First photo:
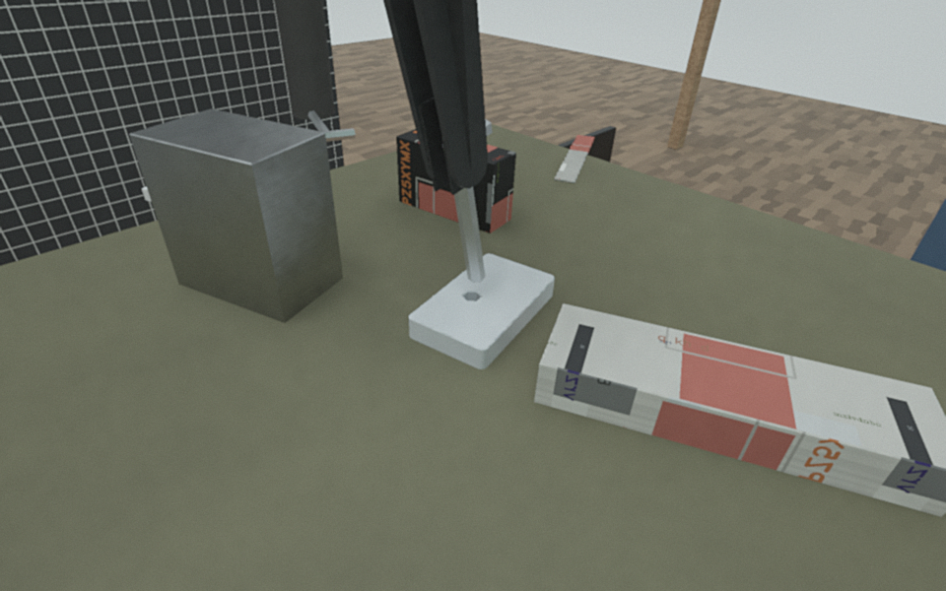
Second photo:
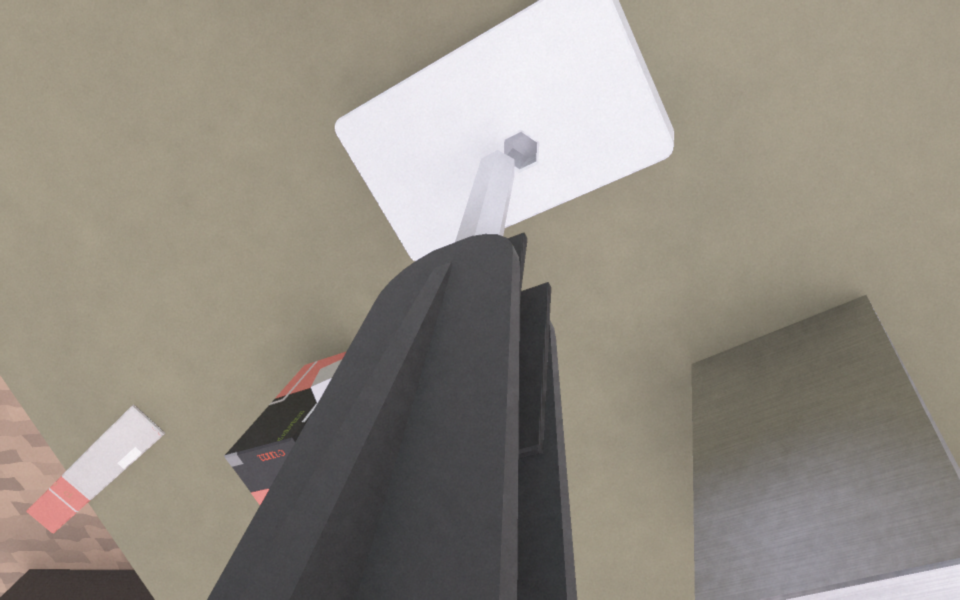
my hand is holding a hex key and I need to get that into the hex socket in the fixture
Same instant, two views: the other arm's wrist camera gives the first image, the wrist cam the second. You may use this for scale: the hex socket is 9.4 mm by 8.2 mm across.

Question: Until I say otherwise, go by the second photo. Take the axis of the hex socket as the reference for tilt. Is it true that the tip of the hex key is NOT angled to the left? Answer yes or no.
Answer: no
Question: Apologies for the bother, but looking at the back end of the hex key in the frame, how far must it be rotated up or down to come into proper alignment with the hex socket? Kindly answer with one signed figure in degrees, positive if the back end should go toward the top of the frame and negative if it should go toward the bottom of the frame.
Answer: +4°
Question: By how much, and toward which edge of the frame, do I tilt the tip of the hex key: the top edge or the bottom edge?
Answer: 4° toward the bottom edge
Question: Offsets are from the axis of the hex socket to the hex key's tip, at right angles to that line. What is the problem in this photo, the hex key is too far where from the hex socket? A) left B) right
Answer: A
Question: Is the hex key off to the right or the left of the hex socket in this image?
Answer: The left
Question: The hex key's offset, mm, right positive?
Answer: -3.4 mm
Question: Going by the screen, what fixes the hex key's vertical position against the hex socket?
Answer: Bring it higher
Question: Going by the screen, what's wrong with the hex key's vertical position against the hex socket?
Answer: It's low
